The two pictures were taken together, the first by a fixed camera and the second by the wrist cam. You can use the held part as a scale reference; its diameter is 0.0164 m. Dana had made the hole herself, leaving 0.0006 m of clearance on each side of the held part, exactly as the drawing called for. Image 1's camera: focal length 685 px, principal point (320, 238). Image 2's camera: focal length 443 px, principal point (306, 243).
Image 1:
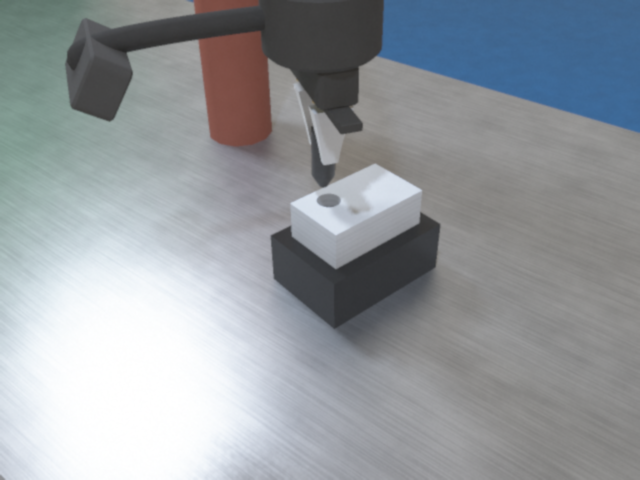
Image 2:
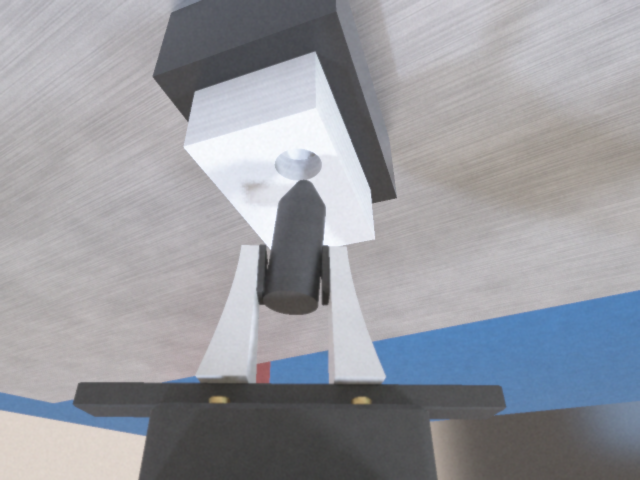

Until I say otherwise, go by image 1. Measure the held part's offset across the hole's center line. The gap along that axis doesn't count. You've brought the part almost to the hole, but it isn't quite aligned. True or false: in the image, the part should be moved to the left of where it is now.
False
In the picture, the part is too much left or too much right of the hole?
Too much left
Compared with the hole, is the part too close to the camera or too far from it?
Too far
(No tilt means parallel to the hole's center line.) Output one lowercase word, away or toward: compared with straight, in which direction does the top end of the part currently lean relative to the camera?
toward
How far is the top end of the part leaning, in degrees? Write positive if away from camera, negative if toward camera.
-5°
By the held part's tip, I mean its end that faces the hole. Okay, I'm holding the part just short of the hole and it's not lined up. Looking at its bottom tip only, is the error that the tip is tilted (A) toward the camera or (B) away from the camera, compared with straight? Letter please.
B
